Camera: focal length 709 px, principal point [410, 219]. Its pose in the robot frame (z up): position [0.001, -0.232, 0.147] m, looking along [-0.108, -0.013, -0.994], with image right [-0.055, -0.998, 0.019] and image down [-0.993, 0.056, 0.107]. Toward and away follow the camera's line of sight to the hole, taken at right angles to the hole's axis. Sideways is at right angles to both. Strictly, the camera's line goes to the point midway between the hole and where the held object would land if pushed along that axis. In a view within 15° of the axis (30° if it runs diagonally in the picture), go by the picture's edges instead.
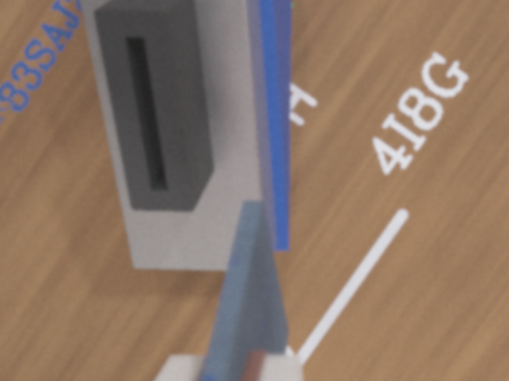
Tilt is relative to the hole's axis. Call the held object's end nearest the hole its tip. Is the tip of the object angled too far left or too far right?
Too far left

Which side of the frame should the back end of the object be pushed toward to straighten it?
Left

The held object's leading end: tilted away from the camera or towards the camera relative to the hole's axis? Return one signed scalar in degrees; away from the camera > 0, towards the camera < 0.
-13

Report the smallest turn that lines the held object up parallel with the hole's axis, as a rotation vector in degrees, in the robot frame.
[1, 15, 0]

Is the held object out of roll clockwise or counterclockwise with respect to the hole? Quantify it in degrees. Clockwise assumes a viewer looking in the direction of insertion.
Counterclockwise, 2 degrees

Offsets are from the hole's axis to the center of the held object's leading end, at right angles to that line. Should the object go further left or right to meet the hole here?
left

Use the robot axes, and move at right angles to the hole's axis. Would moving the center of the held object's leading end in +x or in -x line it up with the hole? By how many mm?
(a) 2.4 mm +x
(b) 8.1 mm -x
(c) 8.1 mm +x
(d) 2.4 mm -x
c

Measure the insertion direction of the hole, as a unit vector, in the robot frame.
[0.41, -0.03, -0.91]

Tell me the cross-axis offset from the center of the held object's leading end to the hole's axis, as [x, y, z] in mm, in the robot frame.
[8.1, 21.9, 2.8]

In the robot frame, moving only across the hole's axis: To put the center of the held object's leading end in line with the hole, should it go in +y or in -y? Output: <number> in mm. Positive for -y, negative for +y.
-21.9
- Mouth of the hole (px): [147, 118]
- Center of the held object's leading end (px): [268, 271]
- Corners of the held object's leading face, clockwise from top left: [243, 199], [263, 199], [289, 330], [273, 330]
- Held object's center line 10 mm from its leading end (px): [256, 340]
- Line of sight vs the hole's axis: 30 degrees
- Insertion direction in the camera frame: [-0.01, -0.51, 0.86]
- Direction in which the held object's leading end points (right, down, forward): [0.00, -0.71, 0.70]
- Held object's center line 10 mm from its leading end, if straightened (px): [253, 324]
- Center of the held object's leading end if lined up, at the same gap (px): [67, 217]
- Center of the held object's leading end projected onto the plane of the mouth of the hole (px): [300, 163]
